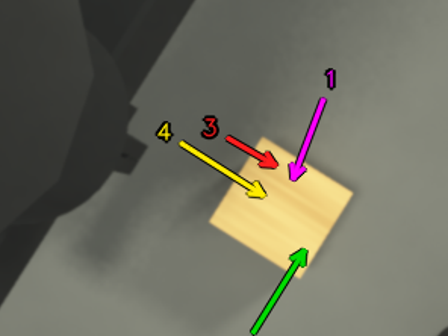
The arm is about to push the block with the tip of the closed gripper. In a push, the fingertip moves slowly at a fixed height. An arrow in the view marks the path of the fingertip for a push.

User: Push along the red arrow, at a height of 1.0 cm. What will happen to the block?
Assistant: It slides, and turns clockwise by about 10° (seen from above).
